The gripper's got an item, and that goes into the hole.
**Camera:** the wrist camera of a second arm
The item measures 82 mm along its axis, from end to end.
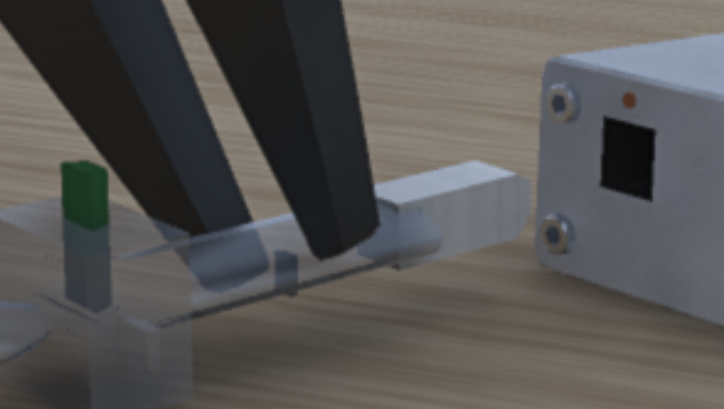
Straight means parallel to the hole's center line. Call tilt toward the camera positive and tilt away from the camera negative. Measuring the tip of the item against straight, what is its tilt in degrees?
+3°

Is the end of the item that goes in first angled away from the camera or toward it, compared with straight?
toward

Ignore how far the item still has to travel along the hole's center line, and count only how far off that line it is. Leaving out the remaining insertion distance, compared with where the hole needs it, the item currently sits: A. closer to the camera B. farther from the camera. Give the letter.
B

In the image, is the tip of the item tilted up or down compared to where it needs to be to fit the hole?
up

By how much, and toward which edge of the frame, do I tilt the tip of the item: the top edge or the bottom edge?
3° toward the bottom edge

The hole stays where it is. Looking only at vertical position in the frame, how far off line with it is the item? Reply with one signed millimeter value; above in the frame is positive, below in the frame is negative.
-1.6 mm

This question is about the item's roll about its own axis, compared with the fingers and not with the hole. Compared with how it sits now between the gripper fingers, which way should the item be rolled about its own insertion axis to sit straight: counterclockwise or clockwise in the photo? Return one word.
counterclockwise
